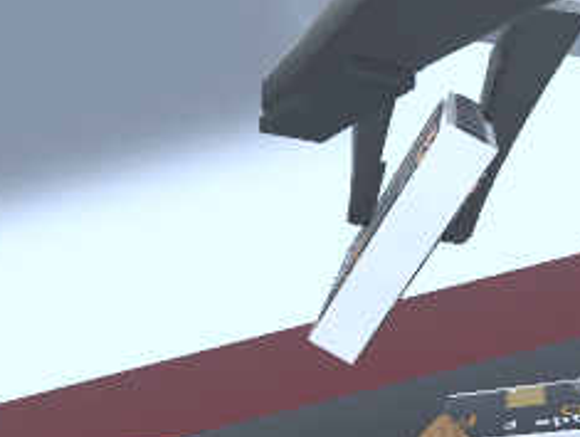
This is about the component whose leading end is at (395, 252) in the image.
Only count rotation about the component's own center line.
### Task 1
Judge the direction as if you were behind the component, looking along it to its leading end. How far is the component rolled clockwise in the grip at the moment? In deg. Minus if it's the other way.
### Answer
-17
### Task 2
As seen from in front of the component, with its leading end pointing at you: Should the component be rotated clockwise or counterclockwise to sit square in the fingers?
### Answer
counterclockwise
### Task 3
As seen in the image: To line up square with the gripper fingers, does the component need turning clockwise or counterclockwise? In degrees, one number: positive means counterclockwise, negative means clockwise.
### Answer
+17
